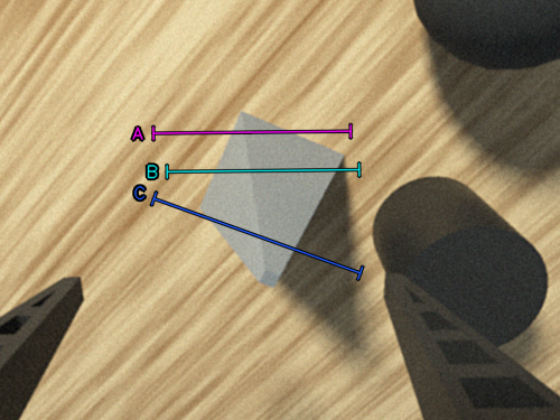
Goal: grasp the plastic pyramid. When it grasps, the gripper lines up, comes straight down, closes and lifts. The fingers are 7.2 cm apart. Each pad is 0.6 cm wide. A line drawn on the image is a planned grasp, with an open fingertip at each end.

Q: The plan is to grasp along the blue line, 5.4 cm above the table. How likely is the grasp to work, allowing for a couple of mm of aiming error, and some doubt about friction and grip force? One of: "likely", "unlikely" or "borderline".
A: likely
